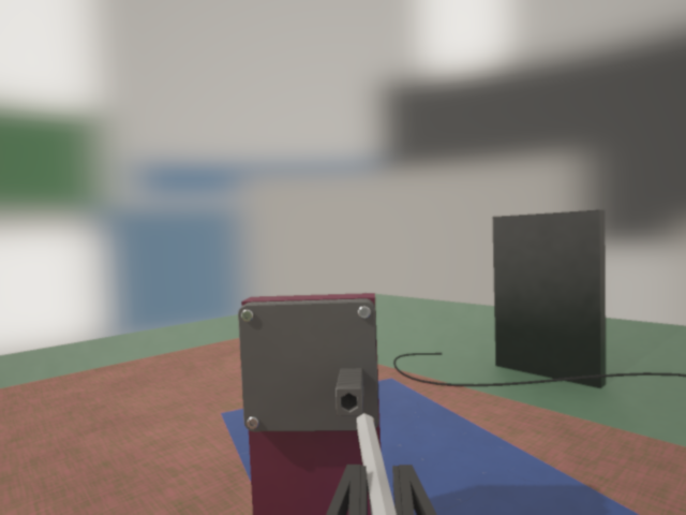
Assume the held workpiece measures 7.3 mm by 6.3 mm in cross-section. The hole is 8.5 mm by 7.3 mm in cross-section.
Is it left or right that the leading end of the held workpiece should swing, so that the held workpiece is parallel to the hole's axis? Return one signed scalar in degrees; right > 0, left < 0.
6.3
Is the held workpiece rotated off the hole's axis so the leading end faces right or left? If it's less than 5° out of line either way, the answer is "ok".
left
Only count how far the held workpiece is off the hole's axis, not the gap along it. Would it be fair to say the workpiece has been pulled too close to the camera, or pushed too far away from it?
pushed
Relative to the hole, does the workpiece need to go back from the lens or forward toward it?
Forward toward the lens, 2 mm.
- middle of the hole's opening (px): x=349, y=402
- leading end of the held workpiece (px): x=364, y=421
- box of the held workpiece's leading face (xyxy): [357, 413, 372, 429]
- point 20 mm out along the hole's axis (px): x=346, y=422
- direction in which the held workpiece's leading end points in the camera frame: [-0.04, -0.07, 1.00]
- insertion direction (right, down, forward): [0.06, -0.06, 1.00]
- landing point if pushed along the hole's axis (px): x=365, y=408
